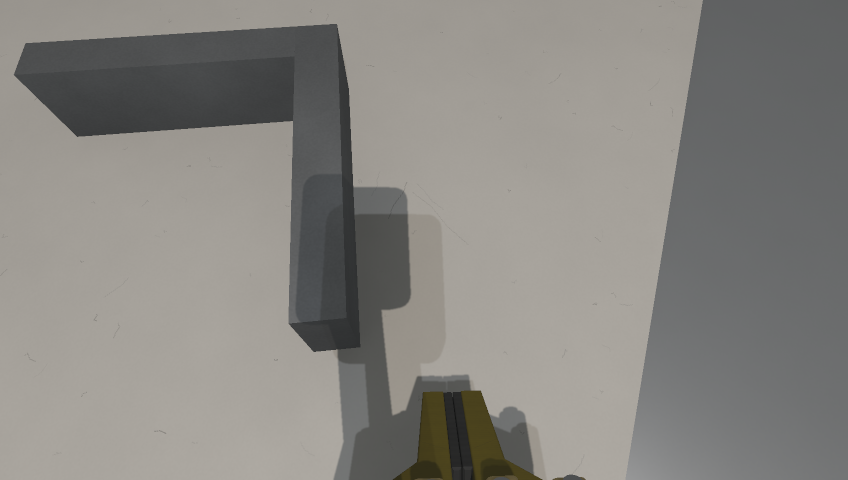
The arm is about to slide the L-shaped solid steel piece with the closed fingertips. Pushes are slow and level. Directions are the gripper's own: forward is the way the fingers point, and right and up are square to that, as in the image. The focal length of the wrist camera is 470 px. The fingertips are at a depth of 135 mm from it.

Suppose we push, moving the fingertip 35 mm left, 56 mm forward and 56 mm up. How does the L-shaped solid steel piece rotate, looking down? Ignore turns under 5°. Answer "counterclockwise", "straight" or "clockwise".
straight

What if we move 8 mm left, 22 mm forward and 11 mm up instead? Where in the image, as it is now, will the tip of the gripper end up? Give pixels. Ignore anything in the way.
[421, 337]
